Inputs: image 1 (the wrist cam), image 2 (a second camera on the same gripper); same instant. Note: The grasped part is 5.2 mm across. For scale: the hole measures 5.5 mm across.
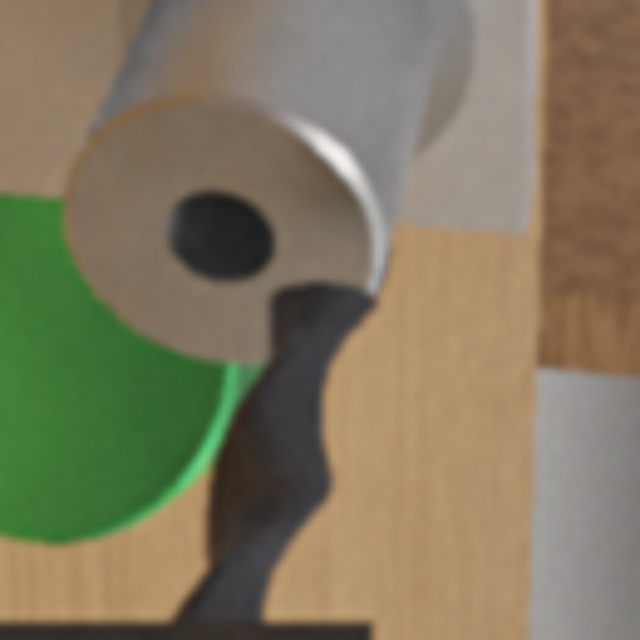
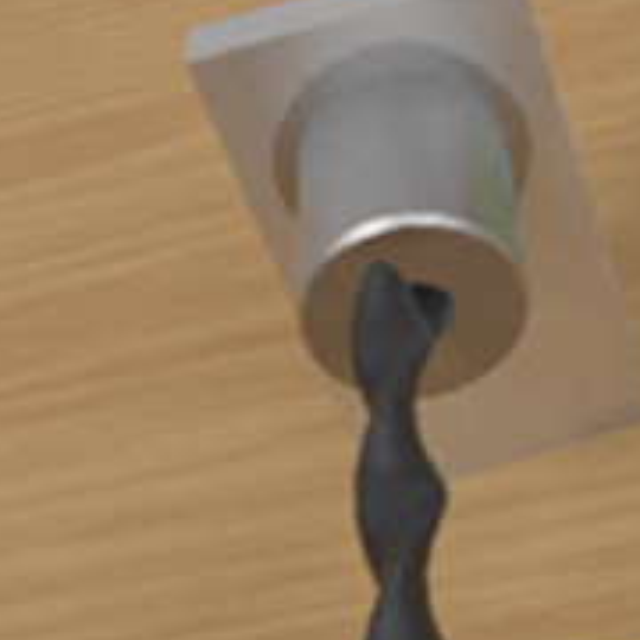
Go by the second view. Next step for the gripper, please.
Move the grasped part 1.5 mm to the right and 5.6 mm away from the viewer. Then guide it straight in.
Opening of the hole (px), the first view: (220, 237)
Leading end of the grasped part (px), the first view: (323, 301)
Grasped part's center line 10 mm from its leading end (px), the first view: (281, 445)
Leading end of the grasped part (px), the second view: (390, 290)
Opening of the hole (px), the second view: (415, 314)
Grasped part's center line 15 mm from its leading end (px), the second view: (399, 457)
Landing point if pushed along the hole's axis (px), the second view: (387, 248)
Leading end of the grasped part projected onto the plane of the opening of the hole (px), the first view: (340, 245)
